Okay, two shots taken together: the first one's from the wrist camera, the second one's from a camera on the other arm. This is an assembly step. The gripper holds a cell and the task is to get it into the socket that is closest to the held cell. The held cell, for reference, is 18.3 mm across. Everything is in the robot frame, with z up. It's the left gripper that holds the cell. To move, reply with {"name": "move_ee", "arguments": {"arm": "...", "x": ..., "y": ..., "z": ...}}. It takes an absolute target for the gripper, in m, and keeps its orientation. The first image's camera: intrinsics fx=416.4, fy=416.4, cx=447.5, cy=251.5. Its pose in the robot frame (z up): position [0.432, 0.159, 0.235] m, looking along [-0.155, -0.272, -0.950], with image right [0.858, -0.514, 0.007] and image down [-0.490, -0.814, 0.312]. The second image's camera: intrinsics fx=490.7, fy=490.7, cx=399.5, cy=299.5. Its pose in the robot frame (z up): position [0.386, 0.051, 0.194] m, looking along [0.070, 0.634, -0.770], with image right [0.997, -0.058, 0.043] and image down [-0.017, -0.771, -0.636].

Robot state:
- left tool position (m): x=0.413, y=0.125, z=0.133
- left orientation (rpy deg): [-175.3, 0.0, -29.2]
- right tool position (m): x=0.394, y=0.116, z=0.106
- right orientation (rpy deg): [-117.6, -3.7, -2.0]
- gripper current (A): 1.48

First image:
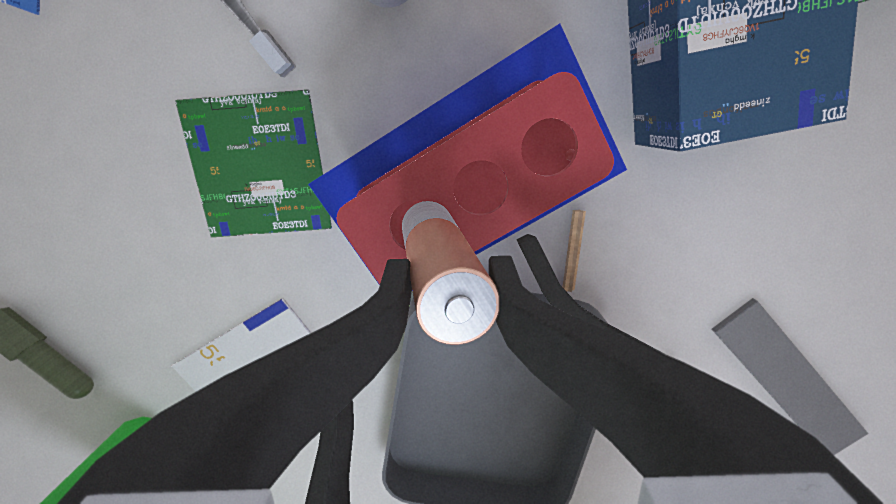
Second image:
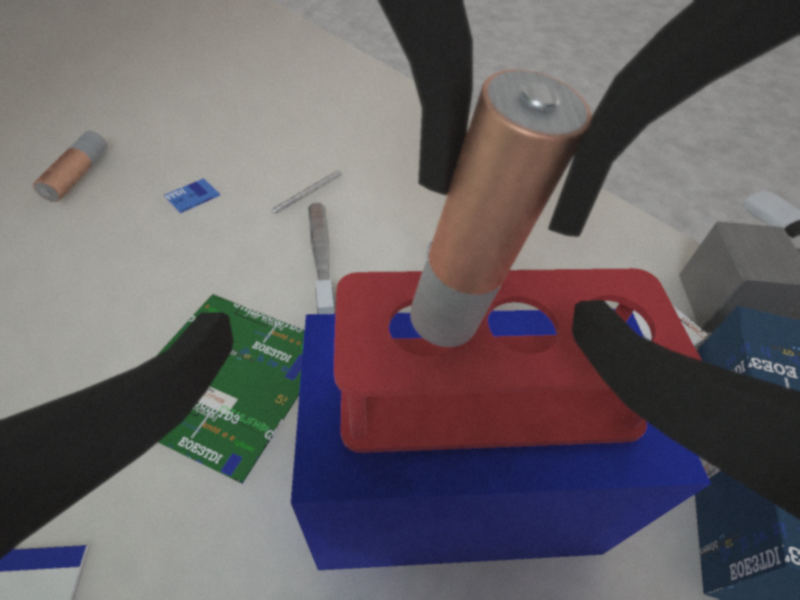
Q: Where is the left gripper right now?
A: x=0.413, y=0.125, z=0.133
